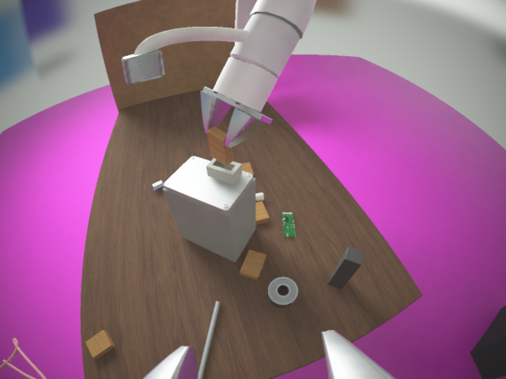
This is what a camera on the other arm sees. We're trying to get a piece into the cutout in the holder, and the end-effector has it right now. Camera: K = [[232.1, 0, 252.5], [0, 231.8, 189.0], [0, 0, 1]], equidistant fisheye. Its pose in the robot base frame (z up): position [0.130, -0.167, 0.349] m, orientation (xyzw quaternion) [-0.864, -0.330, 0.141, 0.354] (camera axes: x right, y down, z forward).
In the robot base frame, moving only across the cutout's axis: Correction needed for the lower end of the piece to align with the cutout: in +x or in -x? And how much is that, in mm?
-x, 0.8 mm
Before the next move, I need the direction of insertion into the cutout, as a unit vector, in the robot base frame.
[0.00, 0.00, -1.00]
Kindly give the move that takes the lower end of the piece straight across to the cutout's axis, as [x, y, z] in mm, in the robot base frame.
[-0.8, 2.7, 0.0]
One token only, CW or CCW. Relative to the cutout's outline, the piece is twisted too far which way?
CW
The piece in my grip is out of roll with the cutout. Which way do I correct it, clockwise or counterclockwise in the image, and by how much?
Counterclockwise, by 16°.
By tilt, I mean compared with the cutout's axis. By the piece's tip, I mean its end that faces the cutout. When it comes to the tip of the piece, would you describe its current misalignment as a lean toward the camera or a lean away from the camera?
Away
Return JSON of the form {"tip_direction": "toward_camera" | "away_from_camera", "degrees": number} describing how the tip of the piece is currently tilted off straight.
{"tip_direction": "away_from_camera", "degrees": 7}
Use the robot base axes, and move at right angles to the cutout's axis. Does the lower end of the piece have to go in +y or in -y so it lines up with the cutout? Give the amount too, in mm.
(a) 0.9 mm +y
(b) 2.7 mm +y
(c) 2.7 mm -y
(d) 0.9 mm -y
b
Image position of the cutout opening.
(223, 164)
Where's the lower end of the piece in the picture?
(221, 158)
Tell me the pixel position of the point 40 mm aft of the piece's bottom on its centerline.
(218, 133)
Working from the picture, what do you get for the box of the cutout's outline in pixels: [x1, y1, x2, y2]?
[211, 159, 235, 170]
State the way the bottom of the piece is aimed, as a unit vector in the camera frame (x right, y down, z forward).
[-0.02, 0.61, 0.79]
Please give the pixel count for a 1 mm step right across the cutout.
0.8
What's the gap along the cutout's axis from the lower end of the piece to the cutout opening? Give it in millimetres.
11.7 mm
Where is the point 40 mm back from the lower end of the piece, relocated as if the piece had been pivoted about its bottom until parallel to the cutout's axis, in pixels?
(218, 131)
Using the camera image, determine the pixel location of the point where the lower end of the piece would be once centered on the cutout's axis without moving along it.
(222, 157)
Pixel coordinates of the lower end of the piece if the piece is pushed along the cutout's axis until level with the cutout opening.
(222, 166)
